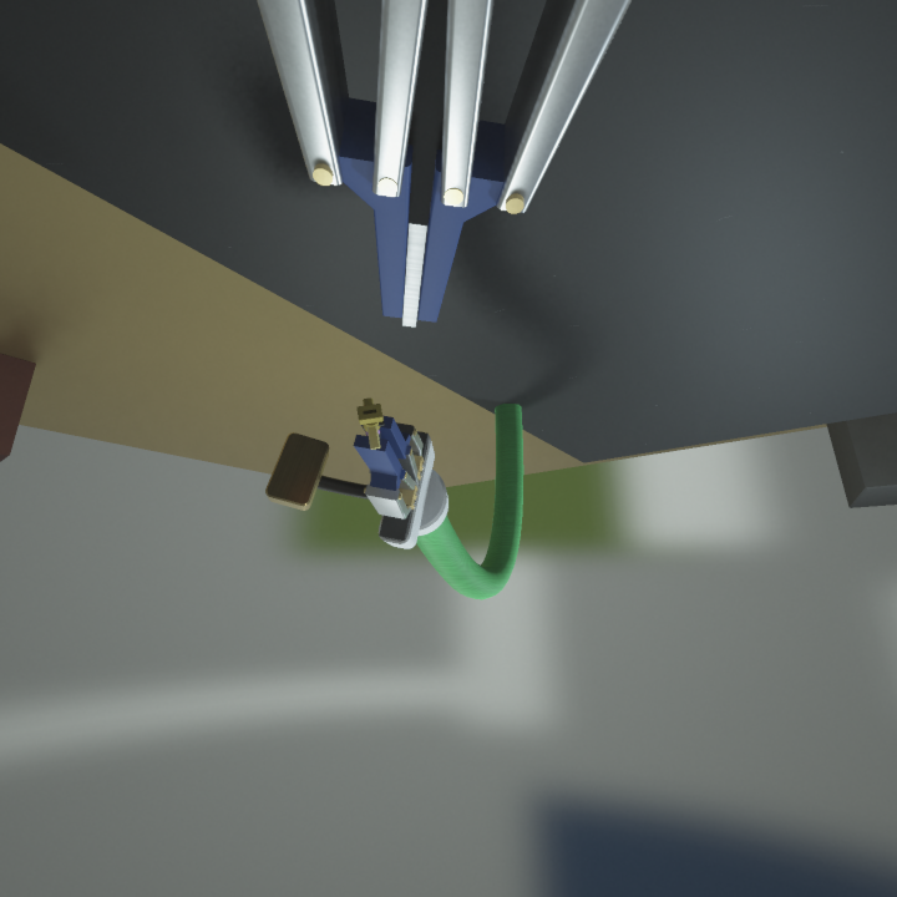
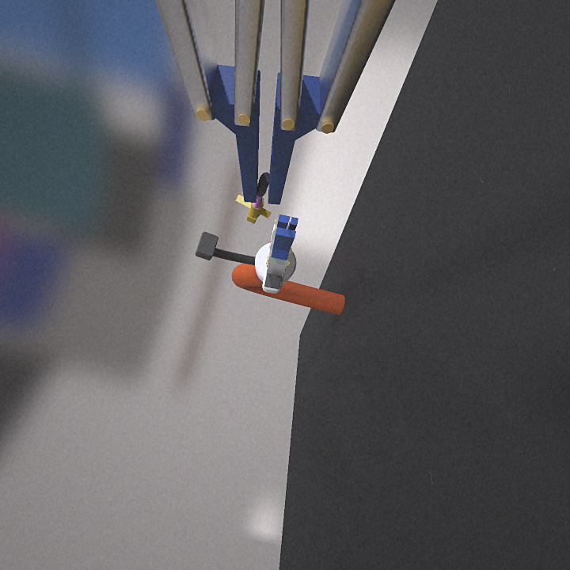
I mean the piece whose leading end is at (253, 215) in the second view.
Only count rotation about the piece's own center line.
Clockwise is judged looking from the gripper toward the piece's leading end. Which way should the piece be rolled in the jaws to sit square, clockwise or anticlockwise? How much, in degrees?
23 degrees anticlockwise

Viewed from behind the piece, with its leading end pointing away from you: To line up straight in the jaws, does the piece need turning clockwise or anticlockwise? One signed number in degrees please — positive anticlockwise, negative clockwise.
+23

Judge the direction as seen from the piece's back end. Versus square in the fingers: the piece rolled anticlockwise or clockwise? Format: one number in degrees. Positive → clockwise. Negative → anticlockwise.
+23
